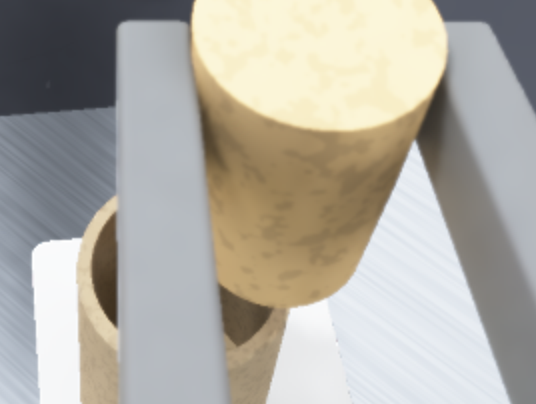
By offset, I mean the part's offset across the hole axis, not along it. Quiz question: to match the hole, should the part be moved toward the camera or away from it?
Toward it
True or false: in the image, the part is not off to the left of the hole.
True
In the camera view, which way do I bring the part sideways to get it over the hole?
To the left
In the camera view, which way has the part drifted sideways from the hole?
To the right
